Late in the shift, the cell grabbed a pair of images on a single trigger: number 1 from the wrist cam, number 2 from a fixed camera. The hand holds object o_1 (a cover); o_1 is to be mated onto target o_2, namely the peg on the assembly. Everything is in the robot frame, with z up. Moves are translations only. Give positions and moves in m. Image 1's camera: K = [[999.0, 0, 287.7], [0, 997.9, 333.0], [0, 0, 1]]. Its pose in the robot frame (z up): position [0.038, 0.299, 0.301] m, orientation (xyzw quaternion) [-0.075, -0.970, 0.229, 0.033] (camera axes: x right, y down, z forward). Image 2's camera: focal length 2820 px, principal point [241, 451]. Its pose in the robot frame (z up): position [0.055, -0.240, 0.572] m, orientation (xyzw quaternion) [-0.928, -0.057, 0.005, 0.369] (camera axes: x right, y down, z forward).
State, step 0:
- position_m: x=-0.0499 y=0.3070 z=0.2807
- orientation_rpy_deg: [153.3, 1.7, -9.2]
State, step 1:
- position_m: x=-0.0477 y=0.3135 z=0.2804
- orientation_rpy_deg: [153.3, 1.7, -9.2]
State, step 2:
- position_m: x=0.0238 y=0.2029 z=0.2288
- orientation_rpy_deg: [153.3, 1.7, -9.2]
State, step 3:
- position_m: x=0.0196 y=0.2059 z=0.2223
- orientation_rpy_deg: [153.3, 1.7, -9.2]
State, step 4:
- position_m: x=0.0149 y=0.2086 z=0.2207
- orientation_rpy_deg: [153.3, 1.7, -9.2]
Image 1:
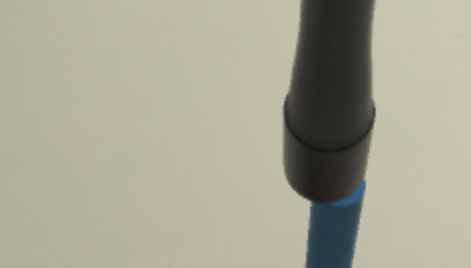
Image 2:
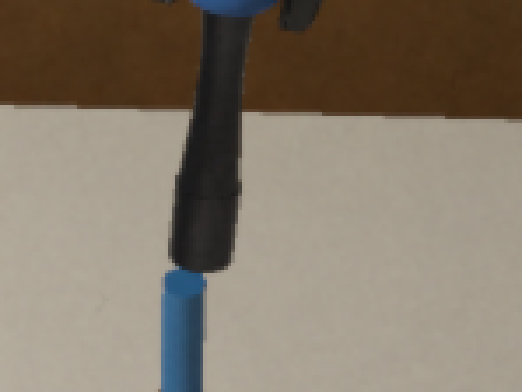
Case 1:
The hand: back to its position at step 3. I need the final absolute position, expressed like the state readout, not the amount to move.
x=0.0196 y=0.2059 z=0.2223
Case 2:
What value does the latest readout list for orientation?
[153.3, 1.7, -9.2]
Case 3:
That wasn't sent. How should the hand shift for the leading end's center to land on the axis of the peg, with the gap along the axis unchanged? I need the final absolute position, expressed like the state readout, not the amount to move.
x=0.0117 y=0.2076 z=0.2207
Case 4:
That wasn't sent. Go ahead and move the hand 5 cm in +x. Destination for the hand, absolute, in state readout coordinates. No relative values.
x=0.0649 y=0.2086 z=0.2207
